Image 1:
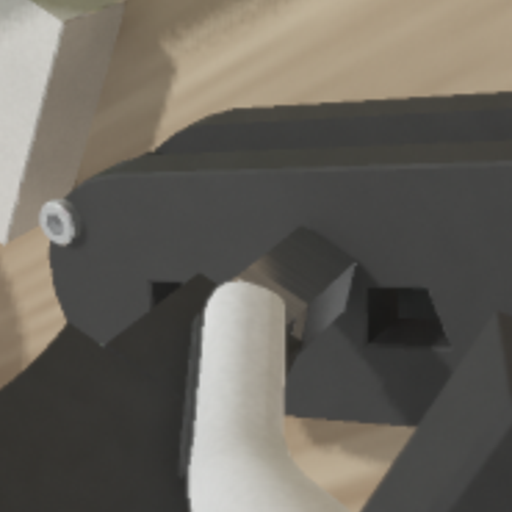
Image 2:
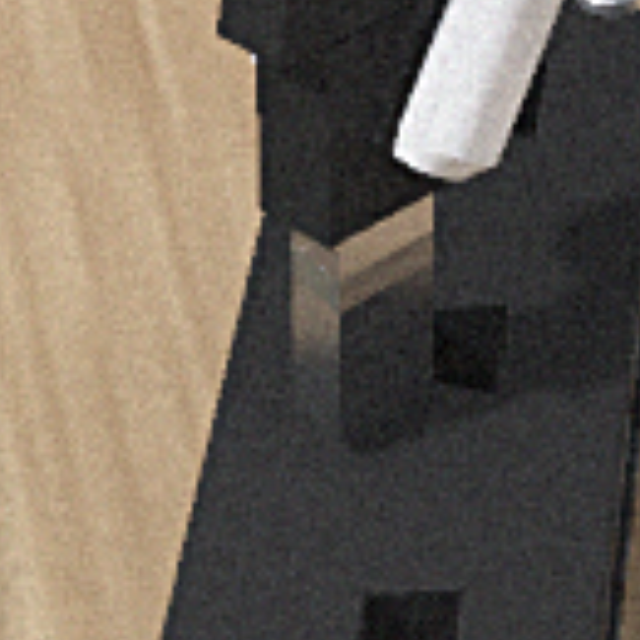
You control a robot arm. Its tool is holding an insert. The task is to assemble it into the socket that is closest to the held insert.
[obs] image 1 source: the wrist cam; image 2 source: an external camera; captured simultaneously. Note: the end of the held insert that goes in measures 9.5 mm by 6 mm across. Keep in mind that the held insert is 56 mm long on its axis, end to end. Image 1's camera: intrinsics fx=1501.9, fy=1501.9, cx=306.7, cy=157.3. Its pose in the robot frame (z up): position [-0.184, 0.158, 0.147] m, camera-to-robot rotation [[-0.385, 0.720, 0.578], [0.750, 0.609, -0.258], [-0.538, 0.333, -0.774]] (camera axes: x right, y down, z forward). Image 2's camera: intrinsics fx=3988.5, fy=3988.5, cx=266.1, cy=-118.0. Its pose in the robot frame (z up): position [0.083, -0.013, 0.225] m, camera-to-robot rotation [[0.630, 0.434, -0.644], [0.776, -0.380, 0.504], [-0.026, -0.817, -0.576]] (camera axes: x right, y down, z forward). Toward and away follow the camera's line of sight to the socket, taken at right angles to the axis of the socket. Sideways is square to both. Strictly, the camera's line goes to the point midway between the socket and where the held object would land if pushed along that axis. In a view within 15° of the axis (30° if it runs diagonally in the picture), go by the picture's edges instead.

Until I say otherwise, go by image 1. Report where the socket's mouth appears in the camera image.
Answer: (401, 318)
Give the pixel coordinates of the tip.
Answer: (319, 263)
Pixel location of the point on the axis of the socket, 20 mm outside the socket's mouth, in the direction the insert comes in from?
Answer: (297, 406)
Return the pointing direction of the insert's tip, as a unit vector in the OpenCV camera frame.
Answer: [0.44, -0.32, 0.84]
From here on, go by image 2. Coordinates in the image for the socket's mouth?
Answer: (457, 342)
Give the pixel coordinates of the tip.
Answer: (357, 404)
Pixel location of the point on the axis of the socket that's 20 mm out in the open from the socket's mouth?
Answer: (458, 133)
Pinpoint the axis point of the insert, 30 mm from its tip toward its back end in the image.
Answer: (355, 52)
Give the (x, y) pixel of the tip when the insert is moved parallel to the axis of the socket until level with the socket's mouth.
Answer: (357, 410)
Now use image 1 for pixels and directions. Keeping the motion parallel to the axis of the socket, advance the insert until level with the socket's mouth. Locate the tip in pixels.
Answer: (322, 261)
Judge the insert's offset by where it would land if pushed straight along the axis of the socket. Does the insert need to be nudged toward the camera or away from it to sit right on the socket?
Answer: Toward it
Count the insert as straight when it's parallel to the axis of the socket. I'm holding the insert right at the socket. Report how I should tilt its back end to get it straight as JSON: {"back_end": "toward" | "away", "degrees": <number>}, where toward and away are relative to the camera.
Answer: {"back_end": "away", "degrees": 6}
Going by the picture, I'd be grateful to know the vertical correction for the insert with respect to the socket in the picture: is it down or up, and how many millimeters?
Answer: Down, 10 mm
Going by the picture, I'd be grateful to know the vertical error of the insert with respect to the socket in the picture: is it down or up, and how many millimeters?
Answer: Up, 10 mm
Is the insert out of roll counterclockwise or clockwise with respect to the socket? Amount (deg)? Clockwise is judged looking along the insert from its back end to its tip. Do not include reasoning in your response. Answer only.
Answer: clockwise, 38 degrees
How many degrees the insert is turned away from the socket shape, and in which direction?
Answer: 38° clockwise
